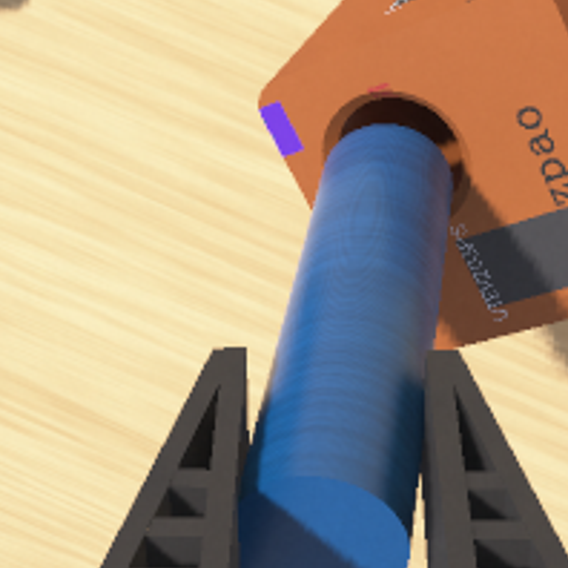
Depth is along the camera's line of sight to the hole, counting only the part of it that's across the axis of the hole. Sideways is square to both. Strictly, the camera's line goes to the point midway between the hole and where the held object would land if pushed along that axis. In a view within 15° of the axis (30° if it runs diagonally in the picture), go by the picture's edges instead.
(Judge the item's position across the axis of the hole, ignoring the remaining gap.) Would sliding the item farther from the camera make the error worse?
Yes
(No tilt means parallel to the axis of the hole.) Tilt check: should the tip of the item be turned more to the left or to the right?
right
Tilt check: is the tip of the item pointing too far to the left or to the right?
left
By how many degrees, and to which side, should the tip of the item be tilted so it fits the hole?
11° to the right
